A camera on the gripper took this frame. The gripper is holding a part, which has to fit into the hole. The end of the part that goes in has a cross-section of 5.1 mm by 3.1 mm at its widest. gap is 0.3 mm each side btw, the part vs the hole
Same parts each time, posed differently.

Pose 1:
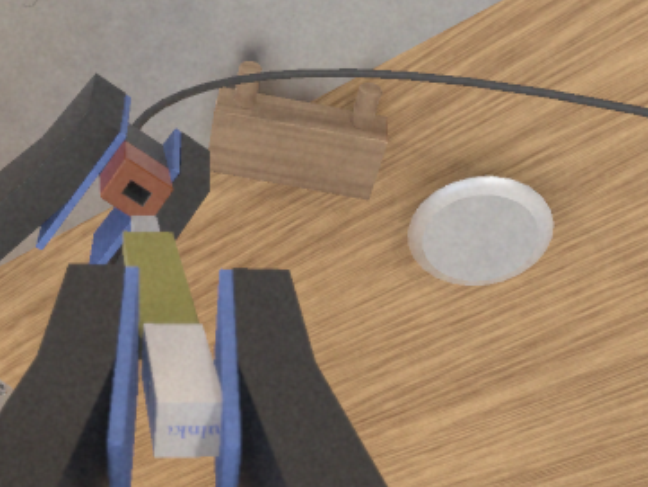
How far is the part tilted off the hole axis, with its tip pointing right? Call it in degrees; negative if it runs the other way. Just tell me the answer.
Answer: -2
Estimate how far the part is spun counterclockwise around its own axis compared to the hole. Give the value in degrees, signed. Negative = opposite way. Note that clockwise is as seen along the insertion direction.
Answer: +32
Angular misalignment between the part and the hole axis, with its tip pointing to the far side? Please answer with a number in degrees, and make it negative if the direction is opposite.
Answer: +2
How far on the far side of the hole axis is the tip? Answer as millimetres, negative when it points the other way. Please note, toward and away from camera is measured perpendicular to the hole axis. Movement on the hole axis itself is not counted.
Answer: -3.1
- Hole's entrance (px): [136, 193]
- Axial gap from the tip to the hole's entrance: 23.2 mm

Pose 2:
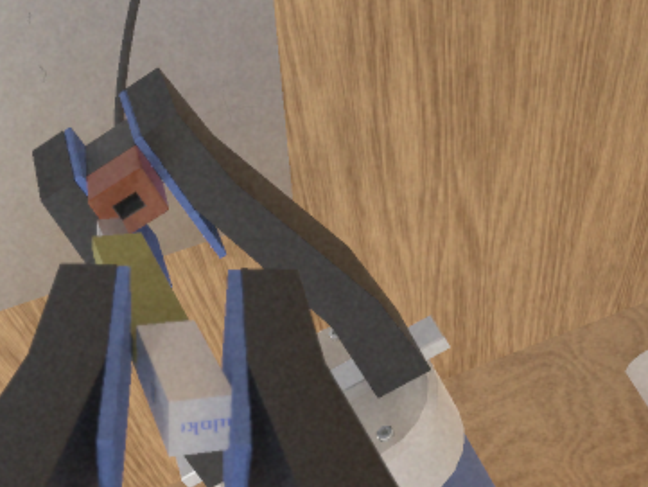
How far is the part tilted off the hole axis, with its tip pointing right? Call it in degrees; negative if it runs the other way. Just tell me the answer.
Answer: -7
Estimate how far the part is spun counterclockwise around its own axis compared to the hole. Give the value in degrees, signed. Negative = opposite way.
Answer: -33
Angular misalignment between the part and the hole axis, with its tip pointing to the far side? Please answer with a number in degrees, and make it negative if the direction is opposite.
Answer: +5
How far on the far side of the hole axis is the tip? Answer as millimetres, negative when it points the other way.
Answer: +2.1
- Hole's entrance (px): [129, 206]
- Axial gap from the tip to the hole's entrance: 2.5 mm

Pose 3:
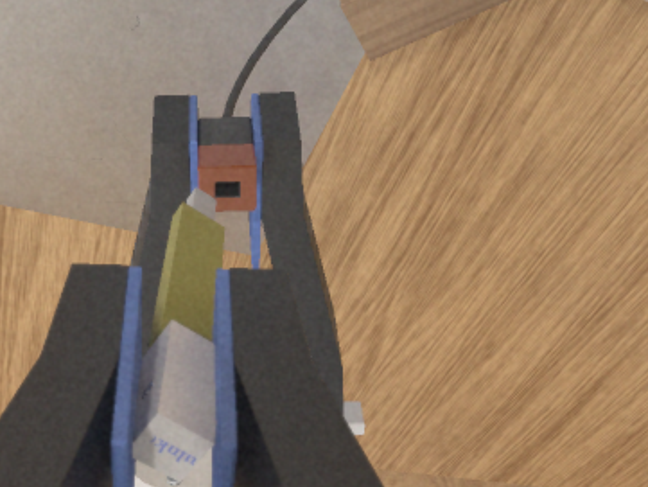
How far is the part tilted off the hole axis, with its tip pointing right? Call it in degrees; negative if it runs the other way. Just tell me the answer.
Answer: +3
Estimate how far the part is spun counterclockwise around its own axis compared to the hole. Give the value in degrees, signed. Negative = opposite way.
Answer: -34
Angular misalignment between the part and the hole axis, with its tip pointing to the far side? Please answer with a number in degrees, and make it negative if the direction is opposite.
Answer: 0
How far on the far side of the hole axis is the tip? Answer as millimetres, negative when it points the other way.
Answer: -9.7
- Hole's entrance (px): [227, 189]
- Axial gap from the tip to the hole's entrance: 23.5 mm

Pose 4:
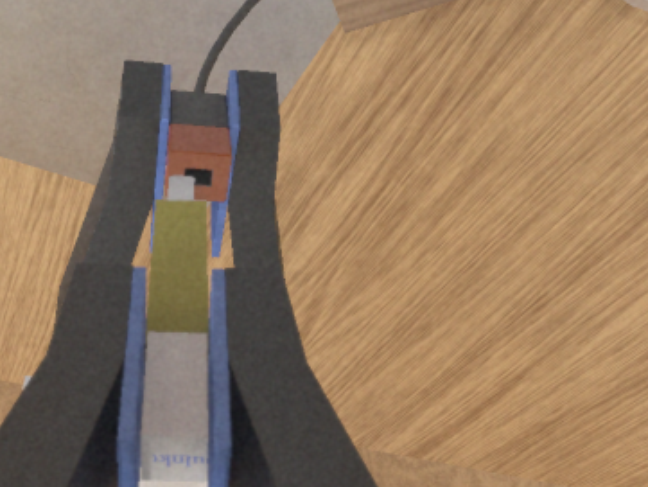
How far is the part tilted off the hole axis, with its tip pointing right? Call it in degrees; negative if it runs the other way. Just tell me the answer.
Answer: +1
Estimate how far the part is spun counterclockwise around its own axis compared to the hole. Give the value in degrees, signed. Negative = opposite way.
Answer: +4
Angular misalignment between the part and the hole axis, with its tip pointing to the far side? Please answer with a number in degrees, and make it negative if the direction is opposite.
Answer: 0
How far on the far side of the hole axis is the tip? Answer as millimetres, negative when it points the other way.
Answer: -4.2
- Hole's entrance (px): [198, 177]
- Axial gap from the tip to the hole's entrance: 8.7 mm

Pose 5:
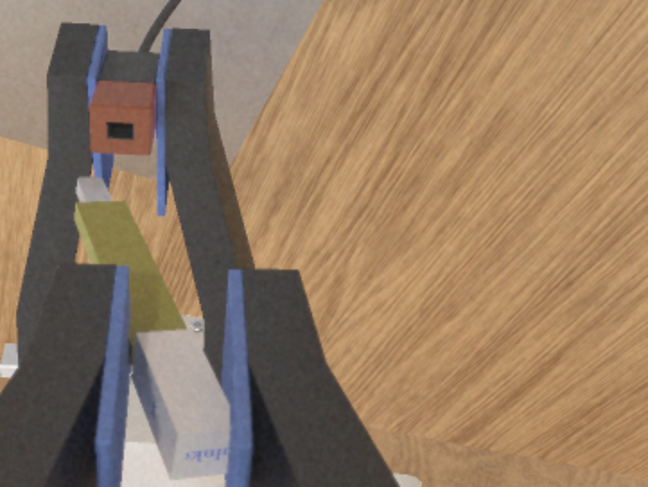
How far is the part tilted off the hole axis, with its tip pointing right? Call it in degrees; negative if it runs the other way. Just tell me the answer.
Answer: -19
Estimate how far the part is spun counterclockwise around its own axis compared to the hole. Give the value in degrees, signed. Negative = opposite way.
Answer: -6
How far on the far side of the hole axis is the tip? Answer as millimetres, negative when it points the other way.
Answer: +1.7
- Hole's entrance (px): [120, 131]
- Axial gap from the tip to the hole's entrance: 21.6 mm

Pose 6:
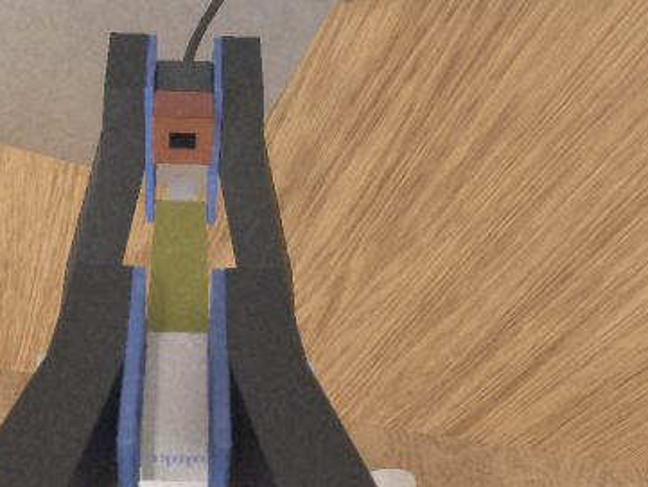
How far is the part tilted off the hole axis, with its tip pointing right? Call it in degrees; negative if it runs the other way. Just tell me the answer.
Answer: 0
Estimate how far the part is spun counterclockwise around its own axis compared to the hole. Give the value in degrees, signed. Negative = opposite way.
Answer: 0
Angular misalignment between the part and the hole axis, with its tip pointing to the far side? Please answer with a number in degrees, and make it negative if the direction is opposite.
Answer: 0
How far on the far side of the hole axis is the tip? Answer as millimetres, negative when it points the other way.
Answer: 0.0
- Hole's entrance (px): [182, 141]
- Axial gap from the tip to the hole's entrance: 17.1 mm

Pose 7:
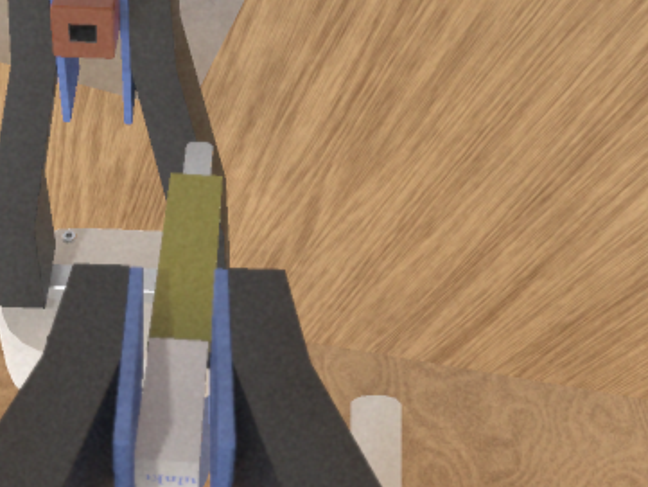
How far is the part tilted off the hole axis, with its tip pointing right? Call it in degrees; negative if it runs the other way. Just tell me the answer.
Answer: +1
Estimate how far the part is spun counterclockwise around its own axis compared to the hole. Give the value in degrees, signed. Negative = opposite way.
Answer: 0
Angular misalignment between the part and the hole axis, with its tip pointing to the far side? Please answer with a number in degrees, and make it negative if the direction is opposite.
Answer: -5
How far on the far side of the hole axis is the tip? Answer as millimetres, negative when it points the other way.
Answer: +4.3
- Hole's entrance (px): [82, 33]
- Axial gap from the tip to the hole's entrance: 29.7 mm

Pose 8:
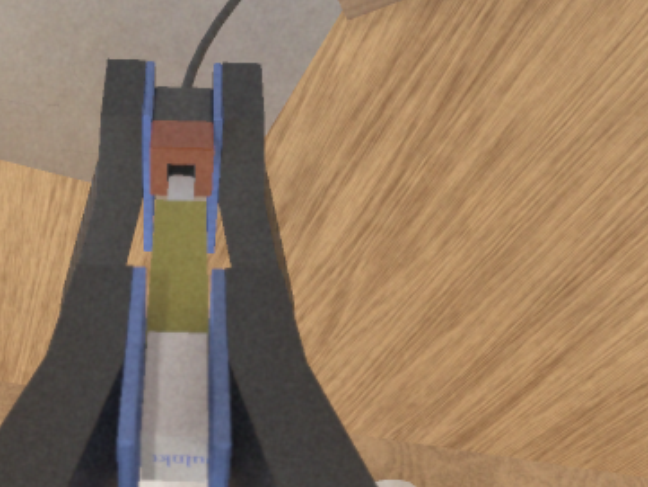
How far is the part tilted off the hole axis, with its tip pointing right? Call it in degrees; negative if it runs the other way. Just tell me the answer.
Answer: 0
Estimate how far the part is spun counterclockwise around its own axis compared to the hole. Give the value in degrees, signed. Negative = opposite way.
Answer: 0
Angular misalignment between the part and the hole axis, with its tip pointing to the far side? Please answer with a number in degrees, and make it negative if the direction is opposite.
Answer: 0
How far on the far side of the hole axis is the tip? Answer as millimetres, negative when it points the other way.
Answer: -2.3
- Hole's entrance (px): [181, 172]
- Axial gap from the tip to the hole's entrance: 7.3 mm
